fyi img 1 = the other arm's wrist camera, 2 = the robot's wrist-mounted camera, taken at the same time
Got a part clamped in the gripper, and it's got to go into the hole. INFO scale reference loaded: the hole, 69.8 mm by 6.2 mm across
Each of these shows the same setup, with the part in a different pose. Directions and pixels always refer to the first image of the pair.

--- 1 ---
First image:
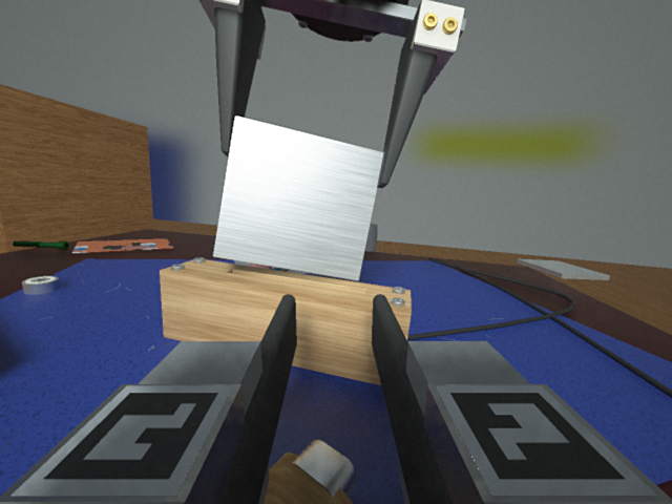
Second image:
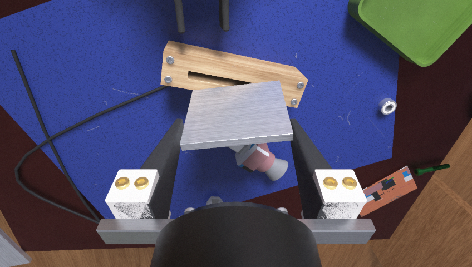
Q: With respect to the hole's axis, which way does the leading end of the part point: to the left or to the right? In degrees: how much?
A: Left, 7.6 deg
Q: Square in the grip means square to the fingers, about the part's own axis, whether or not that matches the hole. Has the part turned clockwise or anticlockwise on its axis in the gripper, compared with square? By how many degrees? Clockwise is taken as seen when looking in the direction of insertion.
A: Anticlockwise, 7.4 deg
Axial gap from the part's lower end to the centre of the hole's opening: 5.0 mm

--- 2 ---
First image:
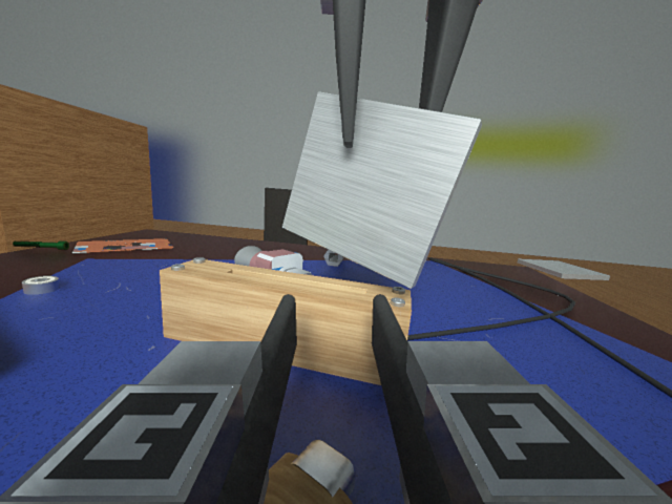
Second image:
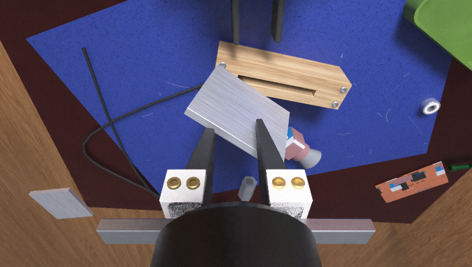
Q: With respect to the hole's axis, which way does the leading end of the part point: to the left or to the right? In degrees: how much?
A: Left, 12.8 deg
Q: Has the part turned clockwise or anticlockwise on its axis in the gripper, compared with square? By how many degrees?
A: Clockwise, 30.9 deg
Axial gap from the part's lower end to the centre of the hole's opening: 16.0 mm

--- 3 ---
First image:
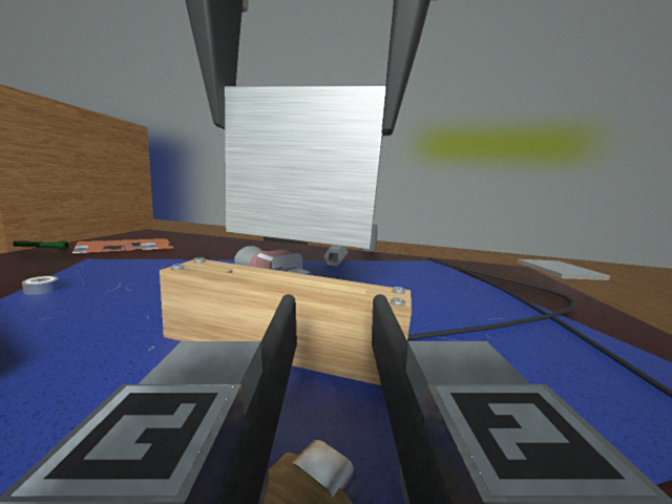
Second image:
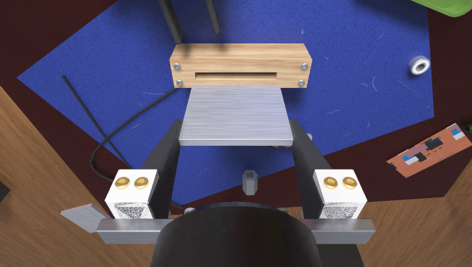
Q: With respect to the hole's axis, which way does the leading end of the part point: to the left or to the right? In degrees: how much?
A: 0.0 deg
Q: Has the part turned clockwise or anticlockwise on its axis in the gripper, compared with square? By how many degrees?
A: 0.0 deg
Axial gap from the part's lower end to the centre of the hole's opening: 20.2 mm

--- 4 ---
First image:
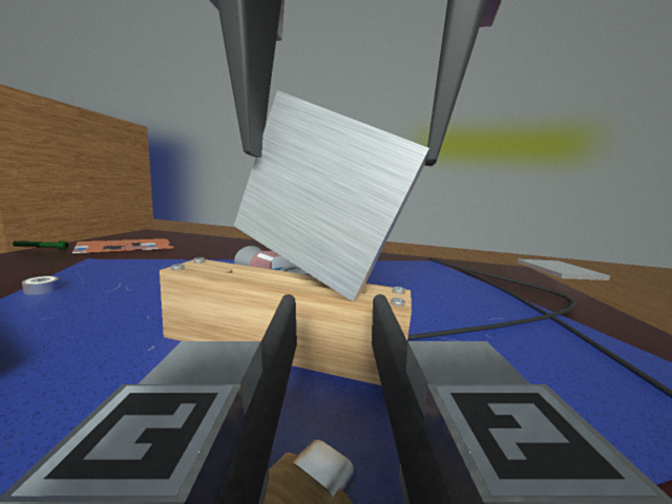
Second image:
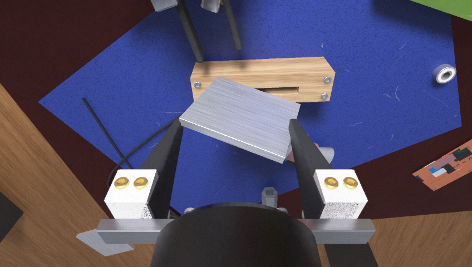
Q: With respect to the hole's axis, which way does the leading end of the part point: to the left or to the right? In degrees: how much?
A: Left, 17.9 deg
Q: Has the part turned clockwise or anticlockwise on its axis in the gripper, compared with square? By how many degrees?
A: Clockwise, 10.4 deg
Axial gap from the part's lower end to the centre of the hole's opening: 11.5 mm

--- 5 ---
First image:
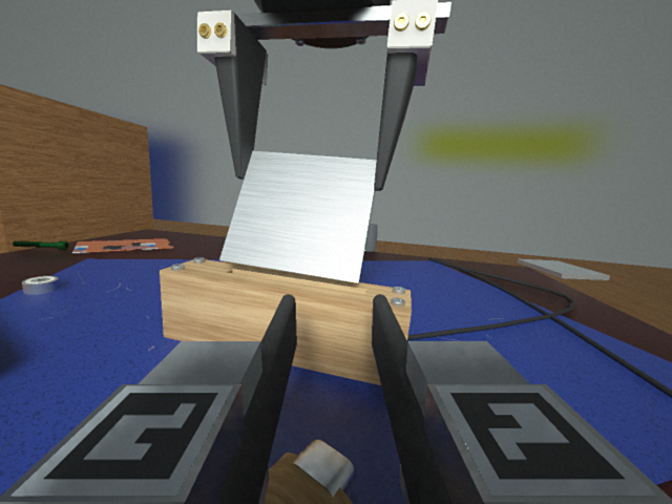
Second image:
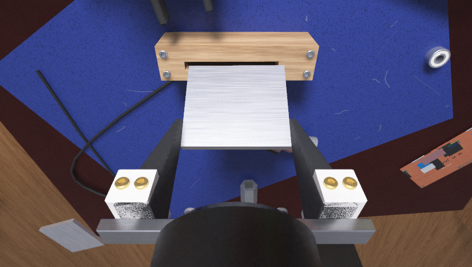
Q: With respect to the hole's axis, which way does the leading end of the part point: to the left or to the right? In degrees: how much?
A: Left, 10.6 deg
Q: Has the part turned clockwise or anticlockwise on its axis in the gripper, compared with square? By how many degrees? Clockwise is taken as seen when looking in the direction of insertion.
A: Anticlockwise, 1.0 deg
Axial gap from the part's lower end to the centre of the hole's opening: 3.6 mm
